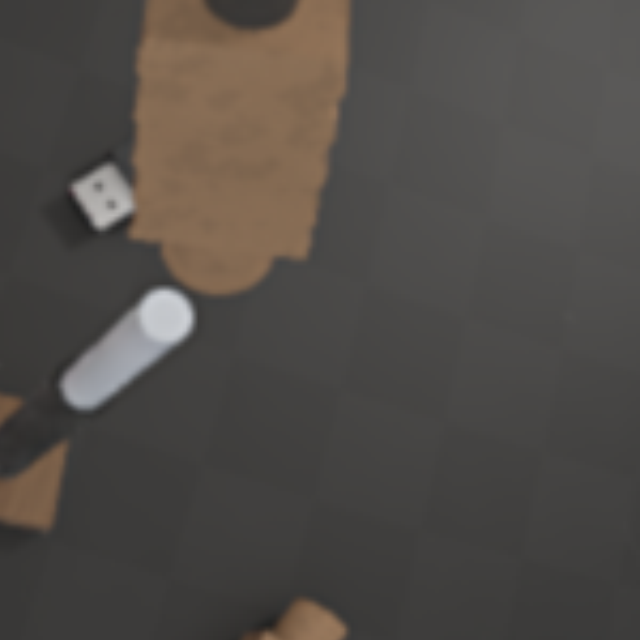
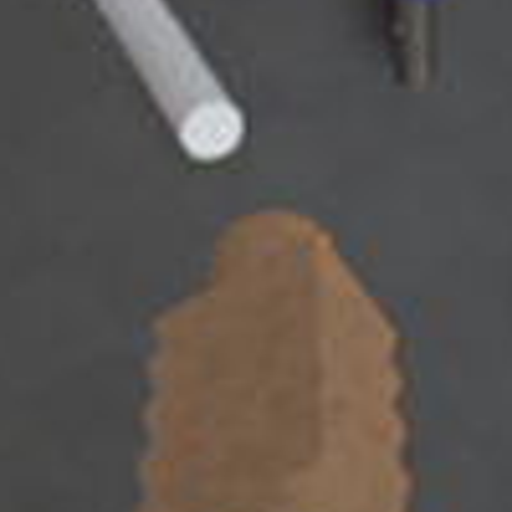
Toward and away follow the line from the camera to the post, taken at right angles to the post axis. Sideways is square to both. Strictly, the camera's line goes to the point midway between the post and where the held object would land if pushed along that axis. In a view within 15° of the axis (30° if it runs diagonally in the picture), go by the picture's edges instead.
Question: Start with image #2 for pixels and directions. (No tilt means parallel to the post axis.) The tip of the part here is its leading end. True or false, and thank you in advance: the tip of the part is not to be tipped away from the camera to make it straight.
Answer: True
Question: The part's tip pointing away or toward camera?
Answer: away
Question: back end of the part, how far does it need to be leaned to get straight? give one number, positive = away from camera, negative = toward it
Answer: +10°
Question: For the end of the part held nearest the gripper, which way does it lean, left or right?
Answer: left
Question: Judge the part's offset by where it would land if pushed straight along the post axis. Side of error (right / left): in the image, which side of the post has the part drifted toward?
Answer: Left
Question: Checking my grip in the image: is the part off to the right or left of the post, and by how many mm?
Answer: Left, 2 mm
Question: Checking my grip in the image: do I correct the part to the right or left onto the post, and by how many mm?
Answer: Right, 2 mm
